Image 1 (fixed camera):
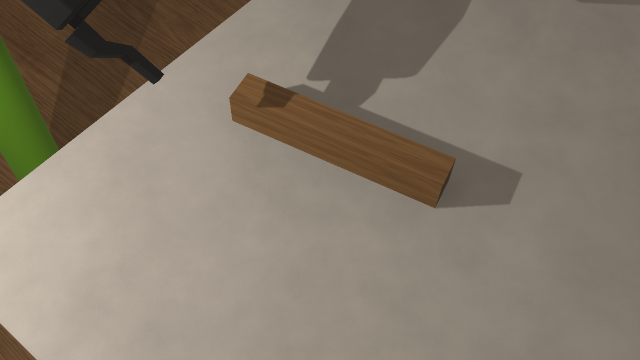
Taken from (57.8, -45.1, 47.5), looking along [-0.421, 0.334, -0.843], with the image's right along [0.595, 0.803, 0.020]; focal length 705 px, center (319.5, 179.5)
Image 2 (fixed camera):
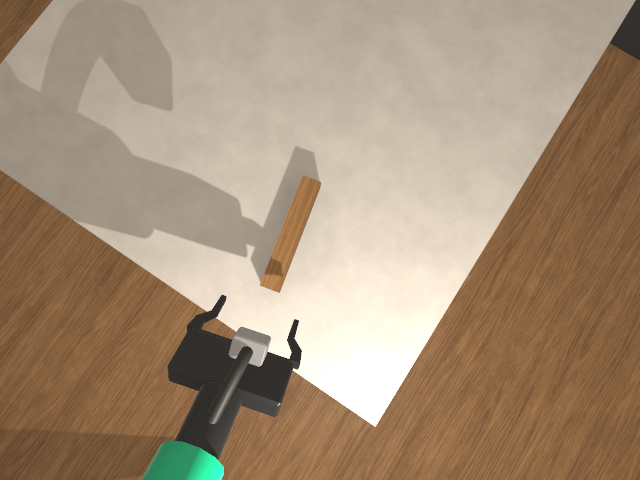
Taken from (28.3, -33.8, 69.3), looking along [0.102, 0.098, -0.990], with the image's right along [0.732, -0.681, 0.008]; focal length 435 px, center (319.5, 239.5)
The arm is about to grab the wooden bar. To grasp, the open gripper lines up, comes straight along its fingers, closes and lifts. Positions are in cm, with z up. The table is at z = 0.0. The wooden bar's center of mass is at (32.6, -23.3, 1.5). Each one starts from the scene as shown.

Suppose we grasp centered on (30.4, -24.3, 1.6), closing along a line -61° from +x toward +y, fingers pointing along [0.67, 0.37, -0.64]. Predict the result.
It's held firmly, and lifts cleanly.

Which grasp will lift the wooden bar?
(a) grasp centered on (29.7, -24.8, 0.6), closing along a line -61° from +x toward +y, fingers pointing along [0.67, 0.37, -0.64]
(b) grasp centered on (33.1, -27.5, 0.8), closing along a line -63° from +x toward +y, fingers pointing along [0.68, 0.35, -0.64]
(a)

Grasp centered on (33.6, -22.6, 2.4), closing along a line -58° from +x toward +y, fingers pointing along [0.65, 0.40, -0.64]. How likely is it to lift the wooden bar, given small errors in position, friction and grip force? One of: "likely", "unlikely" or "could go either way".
likely

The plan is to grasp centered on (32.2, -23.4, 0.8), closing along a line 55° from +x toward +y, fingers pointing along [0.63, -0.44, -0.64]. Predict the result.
A finger hits the wooden bar on the way in.

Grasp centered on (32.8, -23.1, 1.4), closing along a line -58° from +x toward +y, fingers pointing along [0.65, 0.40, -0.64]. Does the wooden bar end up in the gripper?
Yes.

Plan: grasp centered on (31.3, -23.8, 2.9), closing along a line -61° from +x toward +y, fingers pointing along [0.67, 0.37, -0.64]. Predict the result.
It's held firmly, and lifts cleanly.
